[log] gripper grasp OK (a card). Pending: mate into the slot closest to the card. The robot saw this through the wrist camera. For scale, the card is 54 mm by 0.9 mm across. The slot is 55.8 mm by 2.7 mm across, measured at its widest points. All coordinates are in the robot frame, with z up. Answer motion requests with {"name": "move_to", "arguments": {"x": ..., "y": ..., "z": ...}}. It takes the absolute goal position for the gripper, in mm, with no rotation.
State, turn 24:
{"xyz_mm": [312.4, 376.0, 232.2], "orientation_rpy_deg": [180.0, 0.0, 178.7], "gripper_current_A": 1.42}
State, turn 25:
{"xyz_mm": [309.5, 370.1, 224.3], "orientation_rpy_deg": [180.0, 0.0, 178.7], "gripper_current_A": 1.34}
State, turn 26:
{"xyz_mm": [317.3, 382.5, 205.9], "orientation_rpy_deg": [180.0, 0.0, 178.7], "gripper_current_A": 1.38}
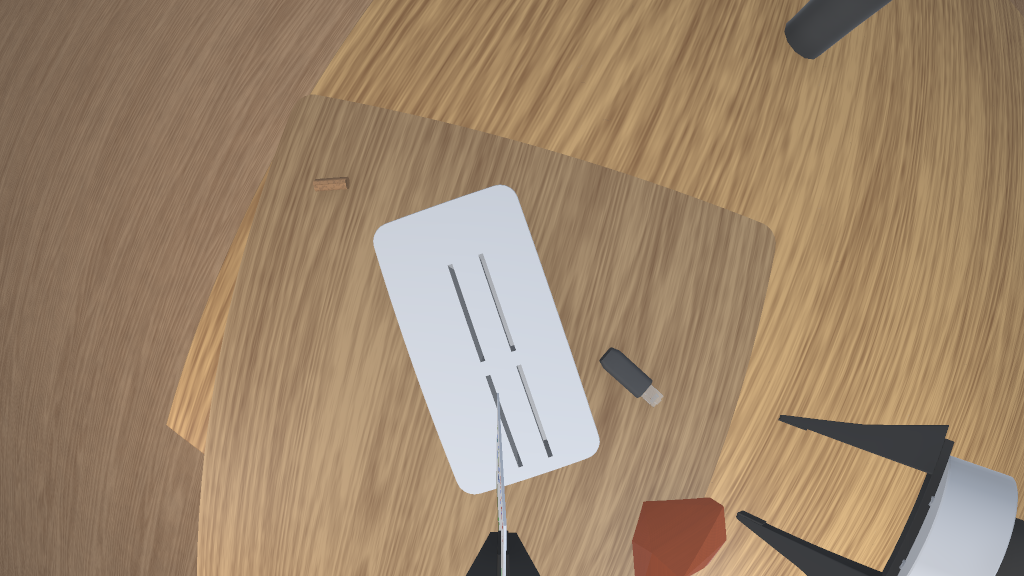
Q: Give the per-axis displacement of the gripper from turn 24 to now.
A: [4.9, 6.5, -26.3]

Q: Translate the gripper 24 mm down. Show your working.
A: Now at [317.3, 382.5, 205.9]
Move by [0.0, 0.0, -24.0]
x: 317.3 + 0.0 = 317.3
y: 382.5 + 0.0 = 382.5
z: 205.9 - 24.0 = 181.9
=> {"name": "move_to", "arguments": {"x": 317.3, "y": 382.5, "z": 181.9}}
